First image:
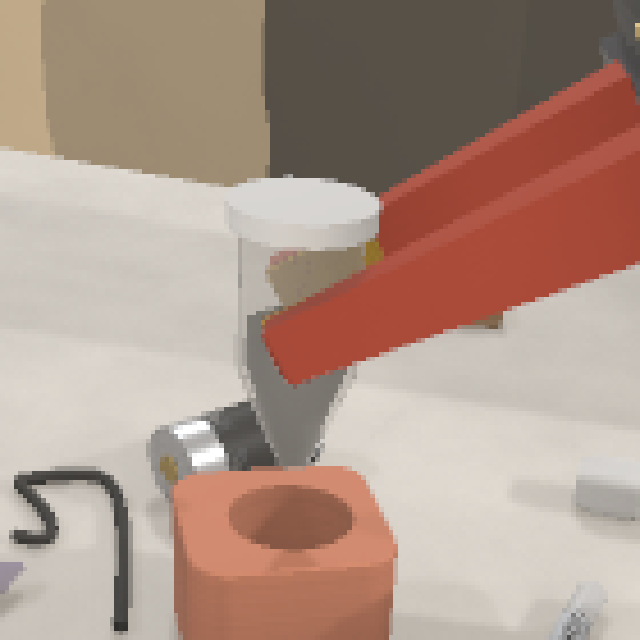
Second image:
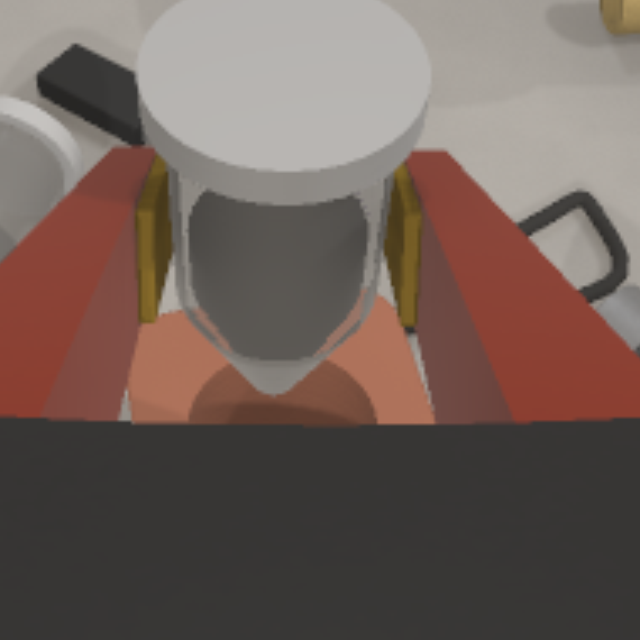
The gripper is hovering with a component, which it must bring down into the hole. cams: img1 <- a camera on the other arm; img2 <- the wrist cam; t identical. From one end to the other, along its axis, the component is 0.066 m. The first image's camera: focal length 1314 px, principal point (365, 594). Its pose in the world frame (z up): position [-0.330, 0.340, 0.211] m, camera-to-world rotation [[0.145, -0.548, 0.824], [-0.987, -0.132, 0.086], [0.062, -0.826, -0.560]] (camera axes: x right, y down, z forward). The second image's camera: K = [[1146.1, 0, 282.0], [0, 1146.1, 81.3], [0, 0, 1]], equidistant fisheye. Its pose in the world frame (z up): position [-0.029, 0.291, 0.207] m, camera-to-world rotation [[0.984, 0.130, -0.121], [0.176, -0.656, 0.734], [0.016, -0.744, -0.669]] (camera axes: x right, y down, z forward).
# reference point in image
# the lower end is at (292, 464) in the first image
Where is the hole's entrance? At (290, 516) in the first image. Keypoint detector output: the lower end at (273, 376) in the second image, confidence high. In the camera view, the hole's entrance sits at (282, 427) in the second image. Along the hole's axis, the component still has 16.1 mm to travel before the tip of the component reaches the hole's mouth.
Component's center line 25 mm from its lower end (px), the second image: (276, 280)
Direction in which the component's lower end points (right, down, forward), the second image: [-0.02, 0.74, 0.67]
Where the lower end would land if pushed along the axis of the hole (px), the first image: (290, 519)
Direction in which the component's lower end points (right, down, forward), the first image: [-0.07, 0.83, 0.55]
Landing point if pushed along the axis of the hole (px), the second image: (272, 427)
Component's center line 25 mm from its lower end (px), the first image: (296, 371)
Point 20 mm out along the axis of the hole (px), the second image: (284, 362)
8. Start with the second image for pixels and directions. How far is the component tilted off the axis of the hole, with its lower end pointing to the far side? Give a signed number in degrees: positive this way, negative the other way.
0
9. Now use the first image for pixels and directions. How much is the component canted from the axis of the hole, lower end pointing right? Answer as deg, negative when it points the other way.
0
